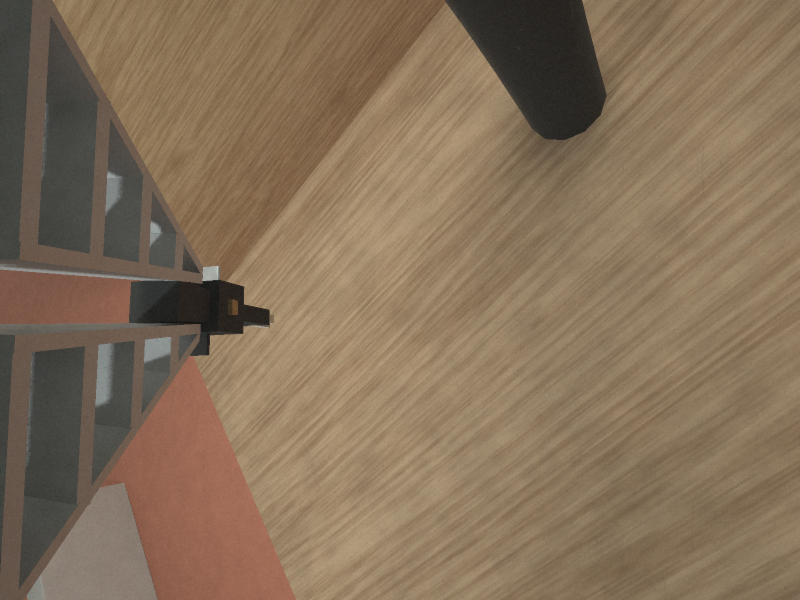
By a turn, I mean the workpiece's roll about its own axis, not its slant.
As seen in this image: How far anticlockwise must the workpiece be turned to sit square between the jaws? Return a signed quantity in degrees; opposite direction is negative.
-5
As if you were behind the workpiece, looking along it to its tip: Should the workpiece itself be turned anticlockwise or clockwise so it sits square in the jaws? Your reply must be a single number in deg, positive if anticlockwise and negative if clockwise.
-5
